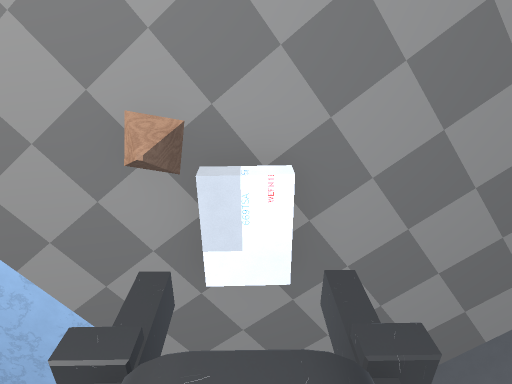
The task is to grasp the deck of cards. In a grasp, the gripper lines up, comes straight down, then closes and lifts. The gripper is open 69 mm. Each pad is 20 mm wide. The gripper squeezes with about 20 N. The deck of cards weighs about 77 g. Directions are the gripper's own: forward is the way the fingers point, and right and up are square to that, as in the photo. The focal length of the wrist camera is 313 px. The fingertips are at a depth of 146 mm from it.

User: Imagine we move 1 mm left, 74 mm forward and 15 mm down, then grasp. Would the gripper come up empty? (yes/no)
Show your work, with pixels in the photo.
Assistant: Open fingertips: (197, 230) and (295, 230)
Their height above the table: 11 mm
Way in: clear.
The fingers overlap it by 6 mm from their tips.
Width at the pads: 62 mm
Once gripped, the pads press on it head-on.
Weight: about 77 g
Center of mass: (247, 228), 0 mm horizontally from the middle of where it's gripped
The pads can hold that.
Answer: no
